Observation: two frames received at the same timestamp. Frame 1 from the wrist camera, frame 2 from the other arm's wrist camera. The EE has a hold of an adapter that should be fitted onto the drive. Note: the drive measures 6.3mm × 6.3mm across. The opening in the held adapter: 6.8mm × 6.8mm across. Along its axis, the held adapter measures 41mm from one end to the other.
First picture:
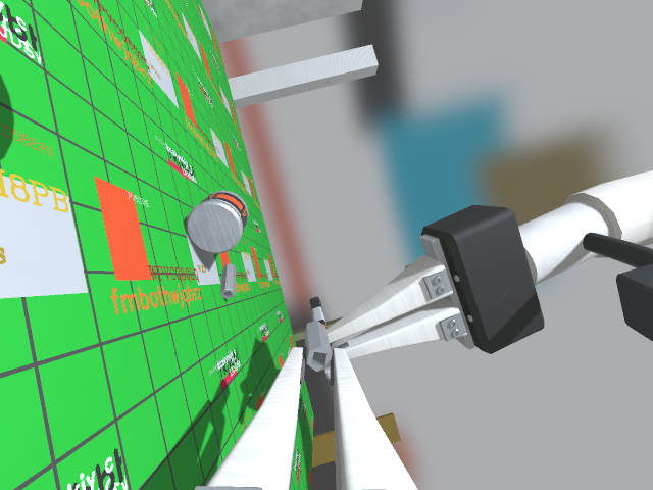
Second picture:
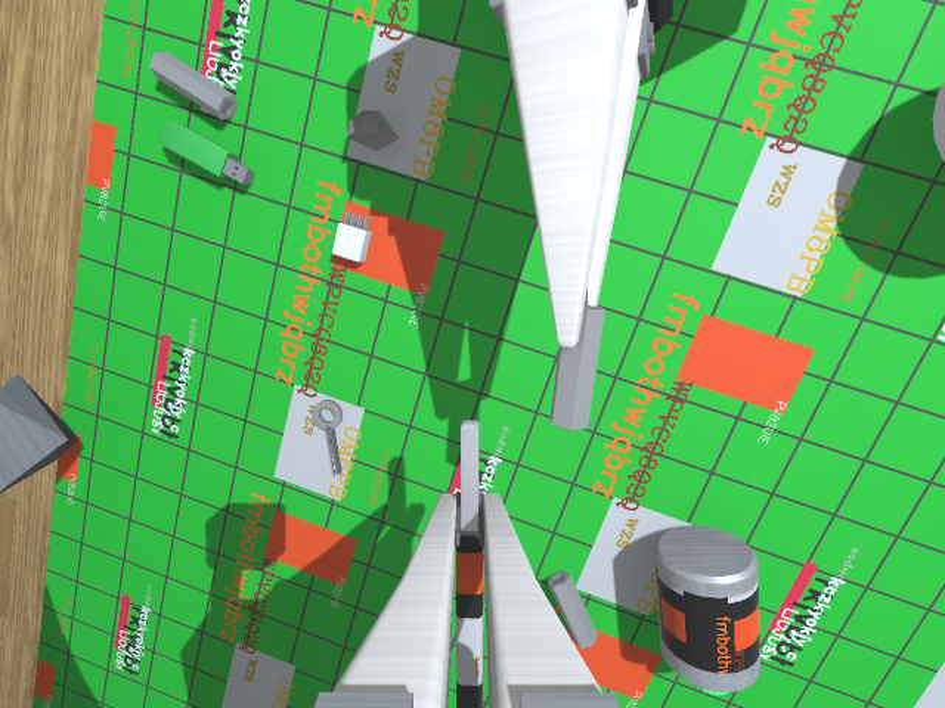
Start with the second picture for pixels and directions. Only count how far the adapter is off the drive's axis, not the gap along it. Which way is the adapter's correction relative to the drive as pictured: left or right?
Left
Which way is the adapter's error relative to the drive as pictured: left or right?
Right
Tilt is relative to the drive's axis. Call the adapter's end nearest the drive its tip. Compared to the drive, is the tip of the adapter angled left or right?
Left.
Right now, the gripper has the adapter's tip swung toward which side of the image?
Left
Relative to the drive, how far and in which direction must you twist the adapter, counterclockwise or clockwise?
Twist it 30° counterclockwise.
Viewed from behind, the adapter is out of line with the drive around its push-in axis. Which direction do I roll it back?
Counterclockwise
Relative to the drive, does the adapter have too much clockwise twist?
Yes.
